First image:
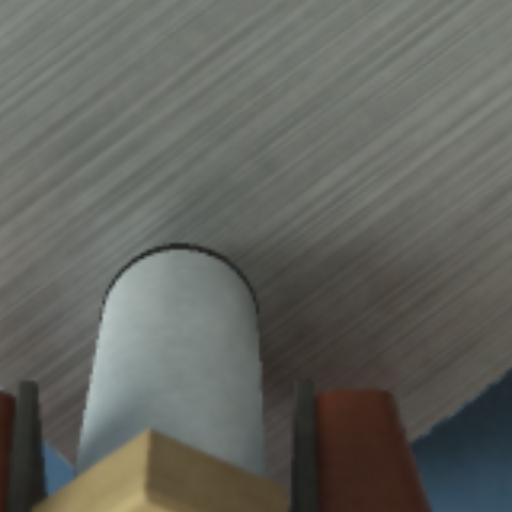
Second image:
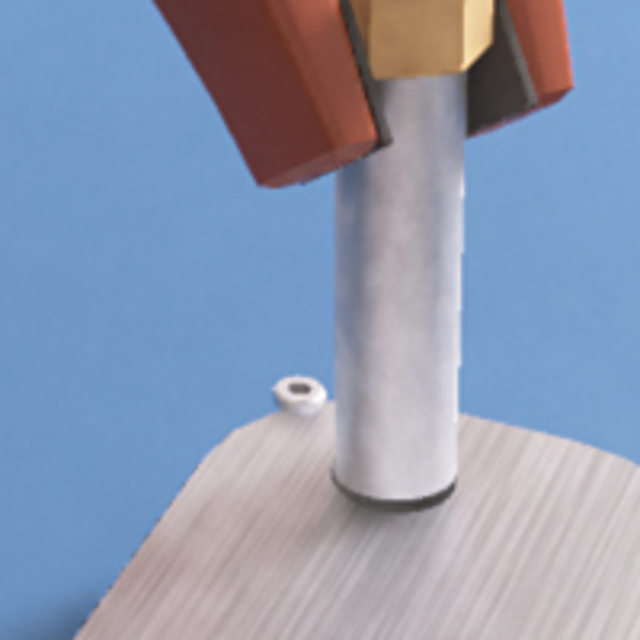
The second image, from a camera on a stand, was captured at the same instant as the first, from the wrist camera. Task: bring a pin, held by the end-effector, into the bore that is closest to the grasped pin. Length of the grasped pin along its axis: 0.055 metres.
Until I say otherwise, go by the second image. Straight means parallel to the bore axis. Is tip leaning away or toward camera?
toward
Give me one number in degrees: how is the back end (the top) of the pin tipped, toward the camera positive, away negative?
-5°
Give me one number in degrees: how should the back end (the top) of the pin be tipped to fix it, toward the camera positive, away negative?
+5°
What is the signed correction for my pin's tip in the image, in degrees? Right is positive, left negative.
-4°
